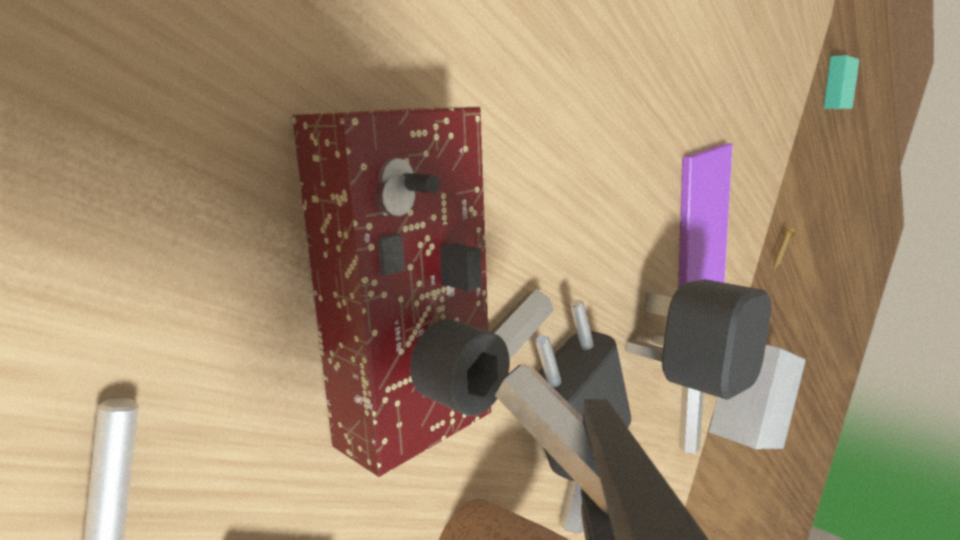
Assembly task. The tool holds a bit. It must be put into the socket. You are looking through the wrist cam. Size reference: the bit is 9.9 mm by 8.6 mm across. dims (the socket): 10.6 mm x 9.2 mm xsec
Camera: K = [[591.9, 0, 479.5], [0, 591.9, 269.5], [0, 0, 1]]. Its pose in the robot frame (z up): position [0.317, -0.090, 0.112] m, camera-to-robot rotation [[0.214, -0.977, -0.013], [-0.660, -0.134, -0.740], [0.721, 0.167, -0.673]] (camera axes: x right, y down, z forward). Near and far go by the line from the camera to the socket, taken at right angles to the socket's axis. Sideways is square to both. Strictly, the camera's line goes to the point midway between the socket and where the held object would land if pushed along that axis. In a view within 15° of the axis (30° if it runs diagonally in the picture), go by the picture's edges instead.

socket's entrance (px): x=482, y=374
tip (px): x=511, y=378
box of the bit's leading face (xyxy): [496, 364, 525, 391]
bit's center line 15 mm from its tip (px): x=563, y=432
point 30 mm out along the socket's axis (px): x=606, y=423
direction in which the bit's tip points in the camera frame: [-0.66, -0.62, 0.43]
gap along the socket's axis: 6 mm
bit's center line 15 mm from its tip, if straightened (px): x=571, y=401
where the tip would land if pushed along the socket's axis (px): x=490, y=370
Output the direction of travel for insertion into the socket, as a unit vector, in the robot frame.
[0.00, 0.00, -1.00]
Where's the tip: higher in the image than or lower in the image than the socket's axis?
higher
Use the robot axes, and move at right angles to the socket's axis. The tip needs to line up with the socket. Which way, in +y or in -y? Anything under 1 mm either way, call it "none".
+y
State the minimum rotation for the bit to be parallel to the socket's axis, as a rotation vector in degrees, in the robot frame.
[-12, 28, 0]
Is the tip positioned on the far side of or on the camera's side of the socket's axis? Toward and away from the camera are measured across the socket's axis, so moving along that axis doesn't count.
far side
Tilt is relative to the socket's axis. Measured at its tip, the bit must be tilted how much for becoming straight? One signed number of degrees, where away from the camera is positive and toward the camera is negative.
+19°
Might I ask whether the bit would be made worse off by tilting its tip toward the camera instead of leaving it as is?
Yes
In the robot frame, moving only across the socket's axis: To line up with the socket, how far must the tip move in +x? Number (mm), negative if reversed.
-1
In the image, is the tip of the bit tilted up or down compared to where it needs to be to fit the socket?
up
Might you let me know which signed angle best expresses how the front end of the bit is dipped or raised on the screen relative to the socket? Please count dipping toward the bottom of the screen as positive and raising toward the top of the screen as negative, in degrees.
-24°
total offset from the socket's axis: 2 mm
